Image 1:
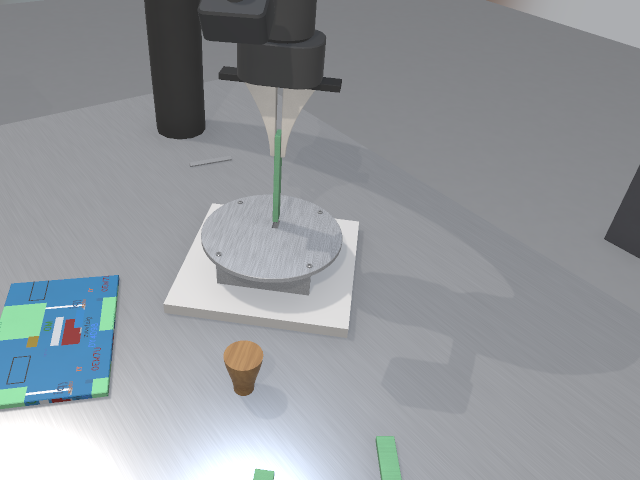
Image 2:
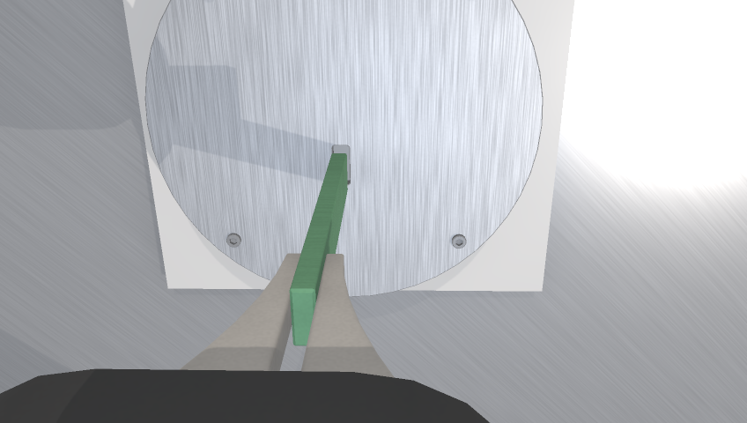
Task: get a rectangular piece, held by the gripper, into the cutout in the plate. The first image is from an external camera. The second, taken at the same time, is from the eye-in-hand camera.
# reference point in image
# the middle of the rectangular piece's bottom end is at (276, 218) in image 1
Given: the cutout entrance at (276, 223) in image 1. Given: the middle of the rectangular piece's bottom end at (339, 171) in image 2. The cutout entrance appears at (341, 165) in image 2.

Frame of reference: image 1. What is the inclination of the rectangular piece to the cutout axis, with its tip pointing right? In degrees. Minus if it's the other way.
0
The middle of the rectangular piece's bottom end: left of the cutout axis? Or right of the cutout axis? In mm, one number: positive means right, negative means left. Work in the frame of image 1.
0.0
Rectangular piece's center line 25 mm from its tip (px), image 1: (276, 197)
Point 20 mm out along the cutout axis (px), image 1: (276, 207)
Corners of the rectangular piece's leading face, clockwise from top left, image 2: (333, 154), (345, 154), (346, 189), (334, 189)
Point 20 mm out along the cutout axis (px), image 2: (336, 184)
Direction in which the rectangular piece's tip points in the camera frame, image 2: [0.03, -0.39, 0.92]
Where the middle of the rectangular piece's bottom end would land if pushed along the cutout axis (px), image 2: (341, 166)
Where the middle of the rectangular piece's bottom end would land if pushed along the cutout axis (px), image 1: (276, 223)
